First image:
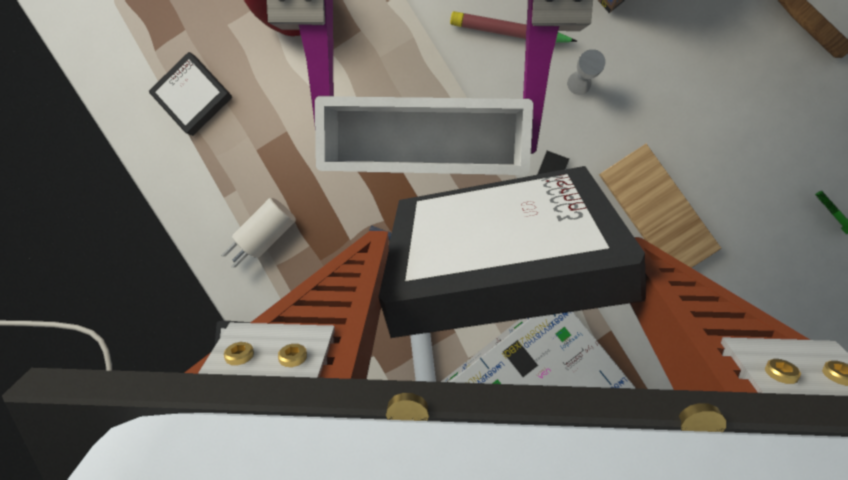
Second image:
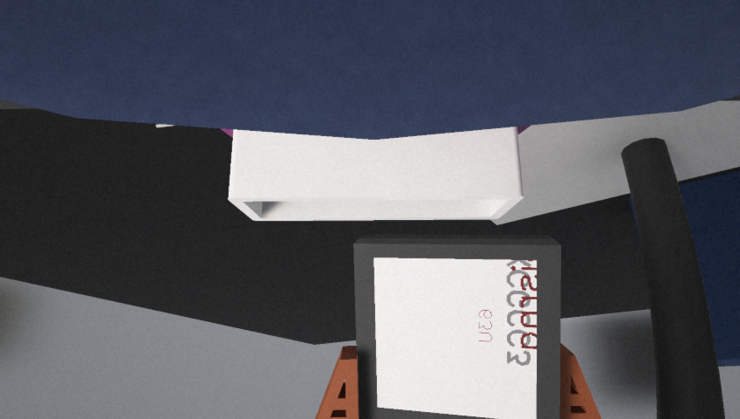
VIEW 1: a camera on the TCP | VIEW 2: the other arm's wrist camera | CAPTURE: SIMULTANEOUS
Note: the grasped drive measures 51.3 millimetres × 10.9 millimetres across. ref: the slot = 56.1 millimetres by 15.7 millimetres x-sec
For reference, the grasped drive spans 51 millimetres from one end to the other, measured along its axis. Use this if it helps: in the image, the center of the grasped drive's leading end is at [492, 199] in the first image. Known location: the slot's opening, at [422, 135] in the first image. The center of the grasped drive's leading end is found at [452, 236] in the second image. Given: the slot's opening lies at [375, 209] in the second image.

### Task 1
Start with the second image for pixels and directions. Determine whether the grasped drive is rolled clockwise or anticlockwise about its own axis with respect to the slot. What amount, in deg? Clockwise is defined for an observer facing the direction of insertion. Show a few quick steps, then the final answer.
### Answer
Across its leading end, its midline runs from [363, 236] to [551, 236]
Matched to the slot, that would run from [360, 238] to [545, 234]
So it's rolled about 12° anticlockwise
=> anticlockwise, 12°

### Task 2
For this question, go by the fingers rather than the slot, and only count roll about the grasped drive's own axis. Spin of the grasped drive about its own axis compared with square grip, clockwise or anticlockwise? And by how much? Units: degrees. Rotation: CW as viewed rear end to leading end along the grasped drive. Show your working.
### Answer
Across its leading end, its midline runs from [363, 236] to [551, 236]
Square in the fingers, that would run from [360, 238] to [545, 234]
So it's rolled about 12° anticlockwise
=> anticlockwise, 12°

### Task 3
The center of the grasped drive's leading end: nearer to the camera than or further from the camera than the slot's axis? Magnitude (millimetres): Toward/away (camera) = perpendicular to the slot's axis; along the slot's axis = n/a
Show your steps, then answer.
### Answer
Leading end at [452, 236], slot at [375, 209]
Gap along the axis ≈ 3.0 mm
Pushed straight in, it lands at [452, 225]
Its miss has a component of 17.8 px further from the camera
Scale that way ≈ 0.93 px/mm
Offset = 17.8 / 0.93 = 19.1 mm
=> further, 19.1 mm

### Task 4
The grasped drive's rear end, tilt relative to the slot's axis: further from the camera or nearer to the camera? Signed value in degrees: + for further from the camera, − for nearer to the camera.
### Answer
18
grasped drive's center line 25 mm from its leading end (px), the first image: [499, 240]
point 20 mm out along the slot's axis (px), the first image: [416, 132]
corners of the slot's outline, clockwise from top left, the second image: [242, 201], [509, 199], [490, 216], [261, 218]
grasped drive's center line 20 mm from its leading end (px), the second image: [453, 310]
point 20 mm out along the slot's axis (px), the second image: [375, 299]
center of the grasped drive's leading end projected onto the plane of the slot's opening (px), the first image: [491, 198]
